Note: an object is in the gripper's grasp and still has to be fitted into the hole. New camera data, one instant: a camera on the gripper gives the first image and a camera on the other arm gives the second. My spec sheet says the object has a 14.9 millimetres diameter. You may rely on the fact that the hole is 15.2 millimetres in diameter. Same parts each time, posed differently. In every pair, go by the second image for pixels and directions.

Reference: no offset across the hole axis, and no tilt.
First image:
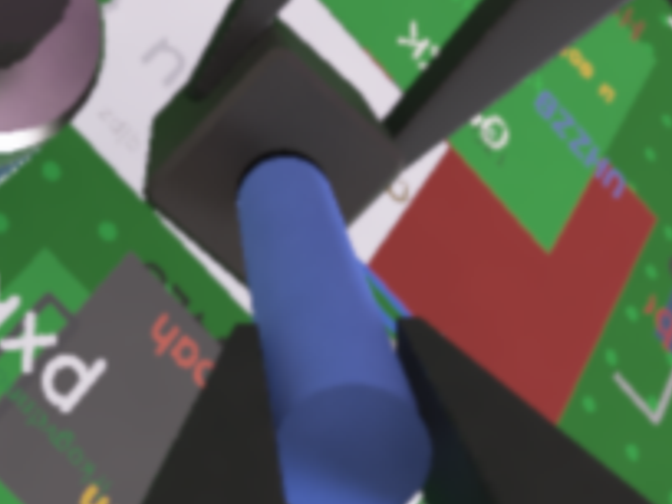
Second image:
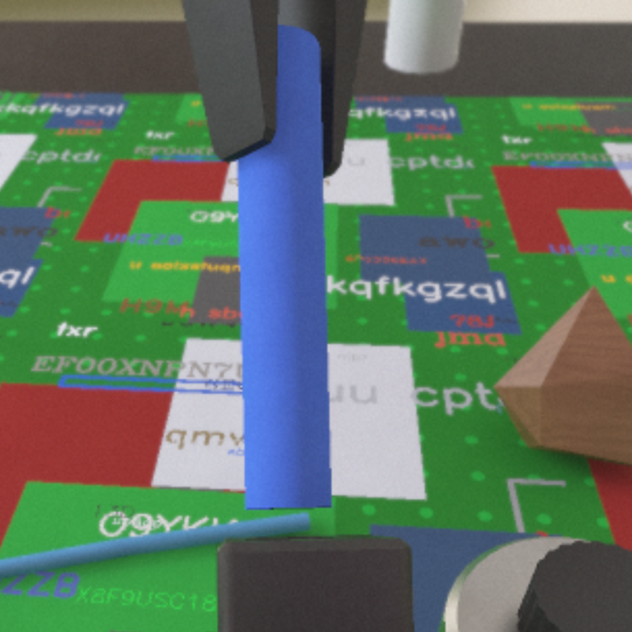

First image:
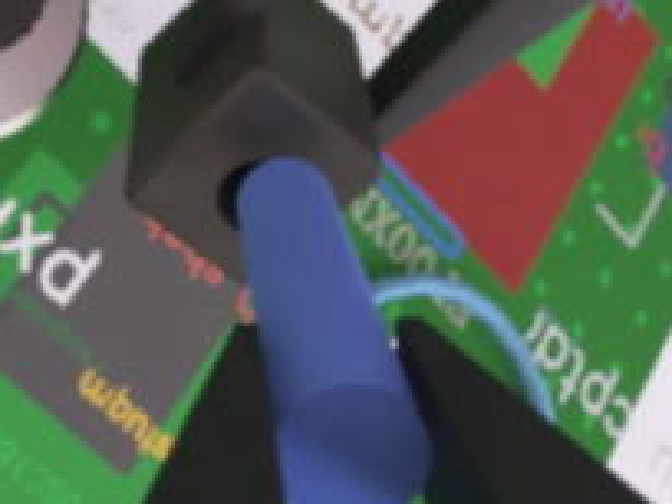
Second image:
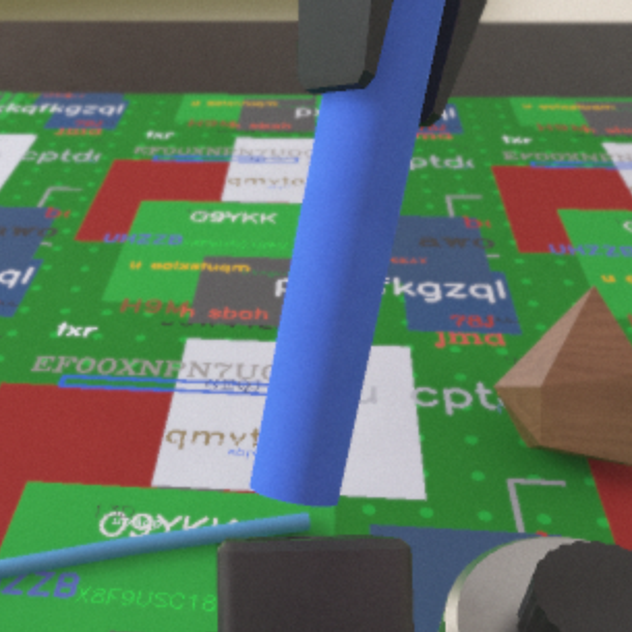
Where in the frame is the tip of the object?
(293, 494)
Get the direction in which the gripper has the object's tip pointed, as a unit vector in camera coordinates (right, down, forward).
[-0.18, 0.96, 0.21]
